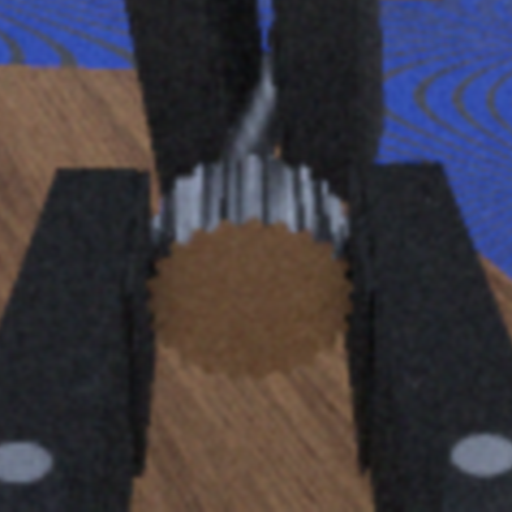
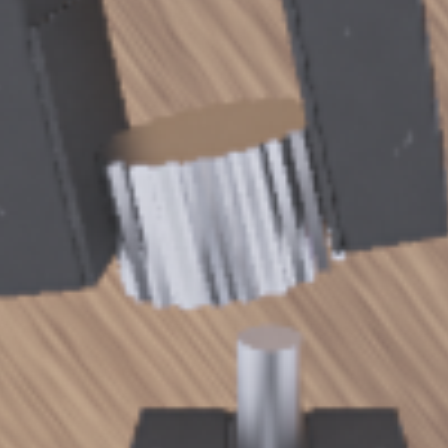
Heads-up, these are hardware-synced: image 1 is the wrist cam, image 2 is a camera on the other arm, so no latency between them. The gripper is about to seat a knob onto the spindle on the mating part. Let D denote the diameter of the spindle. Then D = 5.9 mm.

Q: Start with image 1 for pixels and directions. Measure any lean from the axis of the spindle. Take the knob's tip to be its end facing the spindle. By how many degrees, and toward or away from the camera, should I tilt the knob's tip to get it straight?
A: 4 degrees, toward the camera.

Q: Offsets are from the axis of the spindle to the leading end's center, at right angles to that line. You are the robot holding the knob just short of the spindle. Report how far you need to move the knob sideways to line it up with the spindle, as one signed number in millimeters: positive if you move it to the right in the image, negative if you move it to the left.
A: -3.8 mm

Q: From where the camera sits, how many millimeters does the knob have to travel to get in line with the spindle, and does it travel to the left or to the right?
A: 3.8 mm, to the left

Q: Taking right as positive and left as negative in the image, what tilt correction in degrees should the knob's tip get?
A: 11°

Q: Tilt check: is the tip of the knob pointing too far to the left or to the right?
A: left

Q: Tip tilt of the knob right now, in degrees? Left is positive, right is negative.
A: +11°

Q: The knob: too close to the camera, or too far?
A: Too far
